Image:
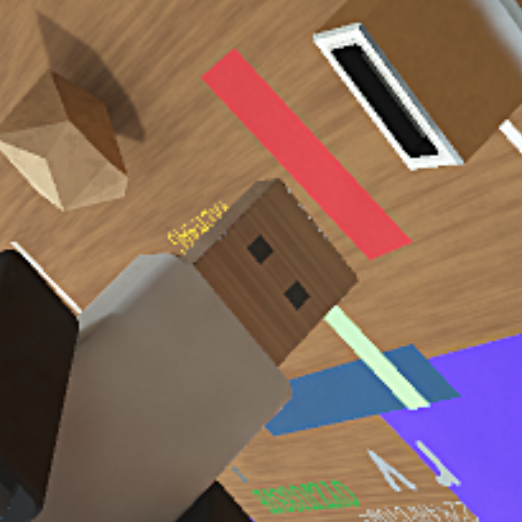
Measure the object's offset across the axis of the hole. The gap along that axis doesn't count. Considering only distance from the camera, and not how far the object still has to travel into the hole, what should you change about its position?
Move it closer to the camera

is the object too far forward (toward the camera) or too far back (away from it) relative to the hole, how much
too far back, 2.0 mm

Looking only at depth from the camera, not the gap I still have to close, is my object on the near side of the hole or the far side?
It's on the far side.

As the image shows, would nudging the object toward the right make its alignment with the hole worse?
Yes

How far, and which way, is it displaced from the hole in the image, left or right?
3.1 mm right

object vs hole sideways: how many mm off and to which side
3.1 mm, right
